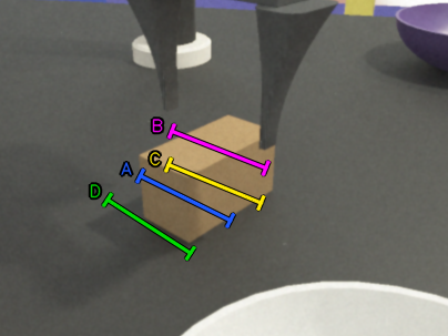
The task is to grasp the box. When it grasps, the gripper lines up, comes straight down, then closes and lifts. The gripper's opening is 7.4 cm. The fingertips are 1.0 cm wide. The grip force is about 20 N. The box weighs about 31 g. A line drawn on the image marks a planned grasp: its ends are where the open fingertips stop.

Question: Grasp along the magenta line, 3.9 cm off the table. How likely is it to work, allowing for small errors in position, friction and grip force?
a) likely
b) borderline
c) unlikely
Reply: a
